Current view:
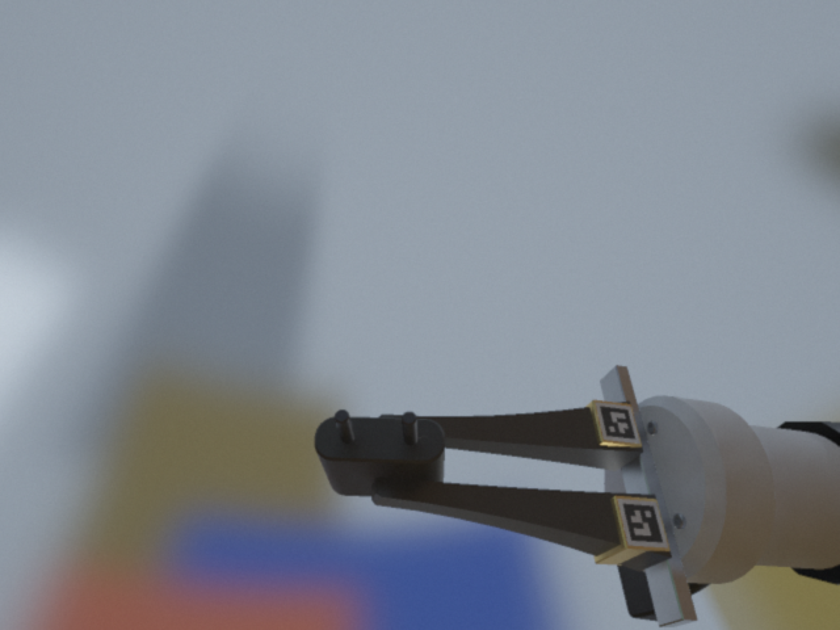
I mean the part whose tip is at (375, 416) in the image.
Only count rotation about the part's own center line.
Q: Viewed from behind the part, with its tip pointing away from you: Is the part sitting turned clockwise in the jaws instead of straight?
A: no

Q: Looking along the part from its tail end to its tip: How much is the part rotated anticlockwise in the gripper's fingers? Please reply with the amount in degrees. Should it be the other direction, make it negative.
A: 4

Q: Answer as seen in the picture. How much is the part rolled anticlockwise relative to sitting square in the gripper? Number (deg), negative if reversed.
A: -4

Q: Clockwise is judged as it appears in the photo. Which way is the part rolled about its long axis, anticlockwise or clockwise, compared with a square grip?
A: clockwise

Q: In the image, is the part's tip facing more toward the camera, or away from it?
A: toward
